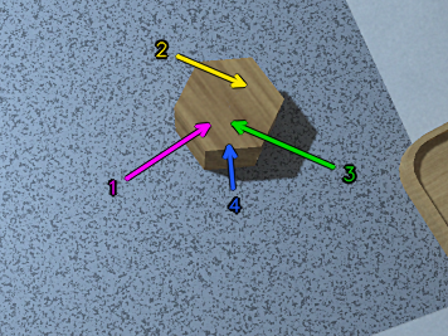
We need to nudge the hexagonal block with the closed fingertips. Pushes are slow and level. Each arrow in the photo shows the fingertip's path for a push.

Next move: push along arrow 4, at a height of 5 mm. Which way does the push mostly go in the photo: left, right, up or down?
up

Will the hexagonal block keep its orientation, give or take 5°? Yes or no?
Yes
